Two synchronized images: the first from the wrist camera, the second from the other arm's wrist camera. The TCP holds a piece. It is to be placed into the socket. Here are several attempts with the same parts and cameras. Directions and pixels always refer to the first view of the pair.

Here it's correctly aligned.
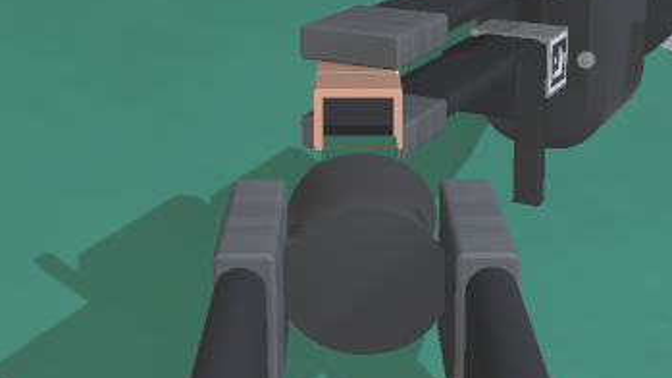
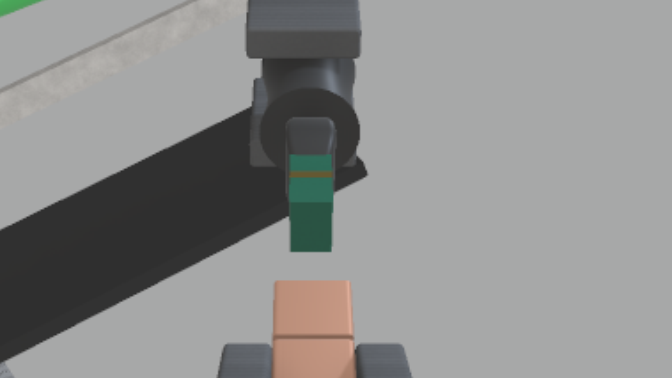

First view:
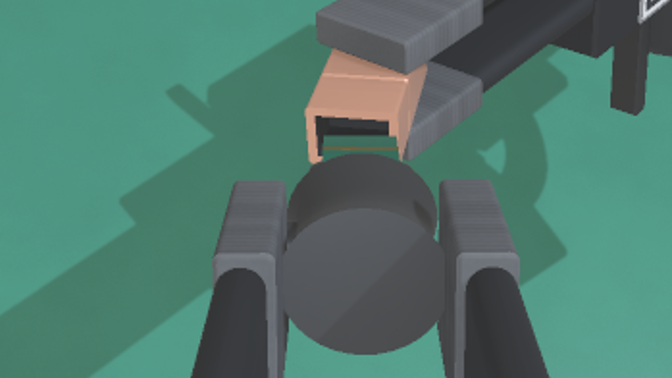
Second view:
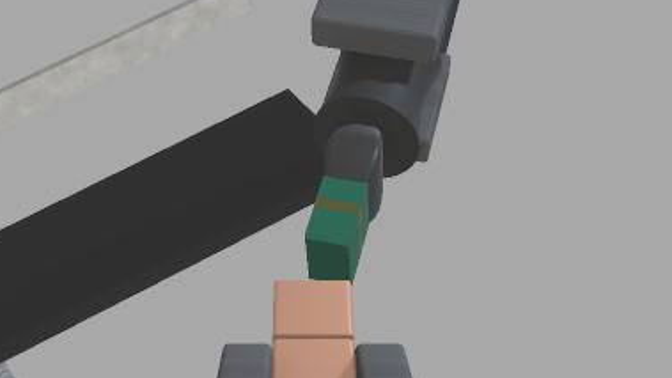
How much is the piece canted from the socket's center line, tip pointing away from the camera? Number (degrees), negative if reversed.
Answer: 19
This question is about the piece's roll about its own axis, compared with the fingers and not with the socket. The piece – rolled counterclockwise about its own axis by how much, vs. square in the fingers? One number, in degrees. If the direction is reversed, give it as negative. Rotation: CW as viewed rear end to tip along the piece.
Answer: -1
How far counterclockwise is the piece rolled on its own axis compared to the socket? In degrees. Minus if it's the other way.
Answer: -2
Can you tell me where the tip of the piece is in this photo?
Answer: (359, 156)
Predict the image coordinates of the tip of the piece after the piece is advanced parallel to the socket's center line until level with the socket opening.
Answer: (369, 127)

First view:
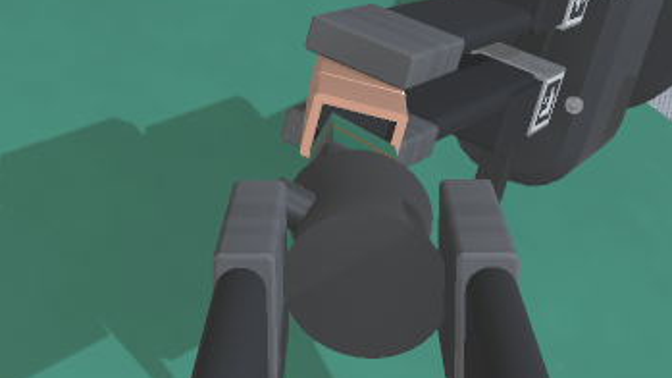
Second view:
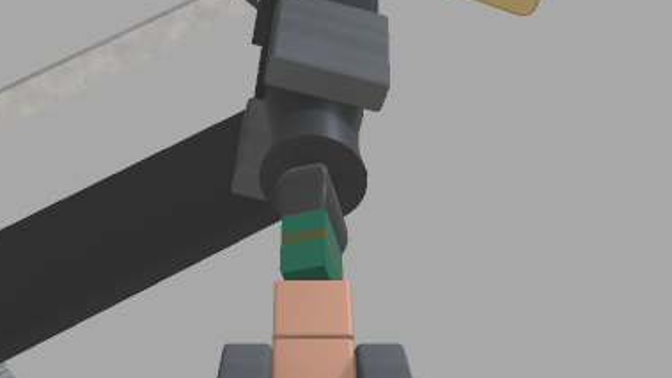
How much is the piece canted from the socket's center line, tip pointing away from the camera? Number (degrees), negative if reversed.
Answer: 0
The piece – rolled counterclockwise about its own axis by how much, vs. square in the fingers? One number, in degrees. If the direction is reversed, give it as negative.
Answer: -30
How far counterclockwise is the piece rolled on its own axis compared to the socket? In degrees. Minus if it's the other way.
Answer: -15
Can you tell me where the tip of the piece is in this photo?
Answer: (352, 146)
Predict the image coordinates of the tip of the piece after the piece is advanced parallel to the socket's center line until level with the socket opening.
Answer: (352, 134)
